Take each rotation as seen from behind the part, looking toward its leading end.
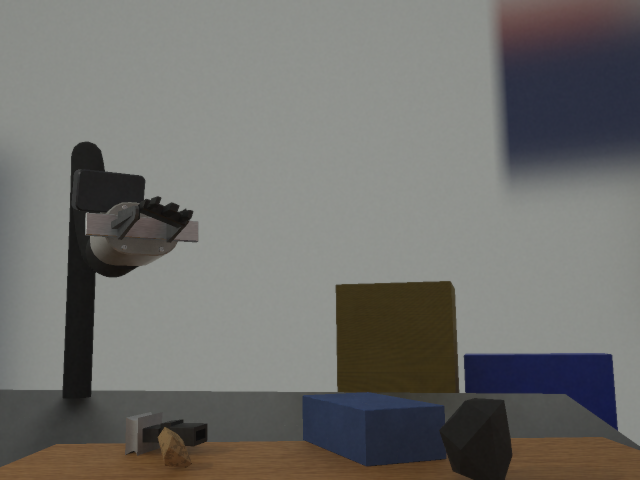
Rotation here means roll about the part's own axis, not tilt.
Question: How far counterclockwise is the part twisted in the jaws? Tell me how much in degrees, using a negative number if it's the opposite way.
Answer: 17.7
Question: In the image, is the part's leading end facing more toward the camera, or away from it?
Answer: toward
